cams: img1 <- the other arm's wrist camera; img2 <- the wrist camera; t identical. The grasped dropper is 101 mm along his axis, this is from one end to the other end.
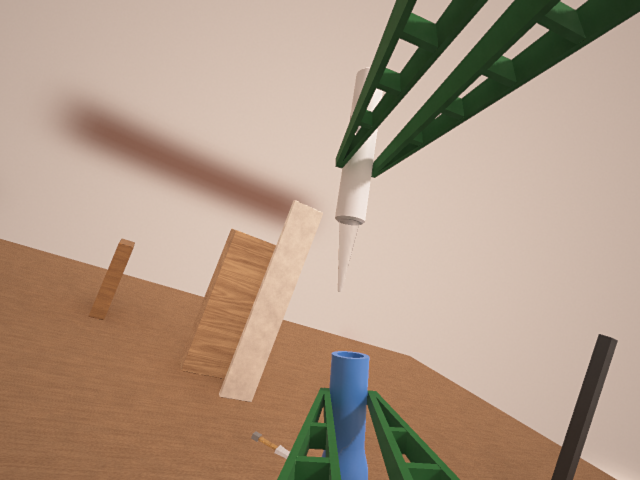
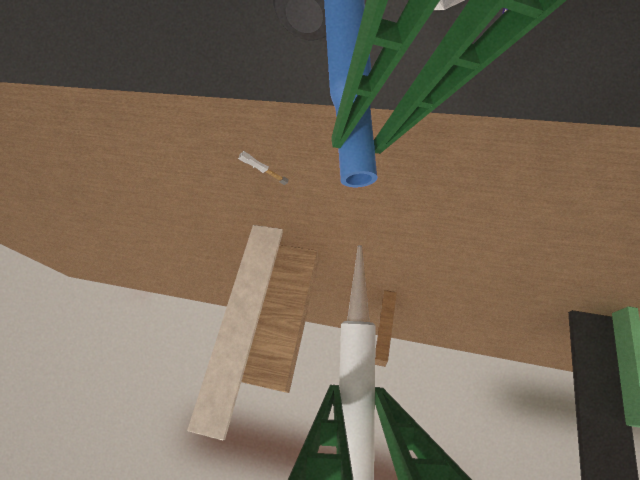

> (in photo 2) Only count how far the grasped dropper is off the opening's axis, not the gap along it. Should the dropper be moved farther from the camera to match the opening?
No
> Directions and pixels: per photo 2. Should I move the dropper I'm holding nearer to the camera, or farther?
I should move it nearer.
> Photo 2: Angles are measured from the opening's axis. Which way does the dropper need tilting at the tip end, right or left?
Left
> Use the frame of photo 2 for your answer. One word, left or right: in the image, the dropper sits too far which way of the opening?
left
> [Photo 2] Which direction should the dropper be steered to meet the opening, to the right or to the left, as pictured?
It should be steered to the right.
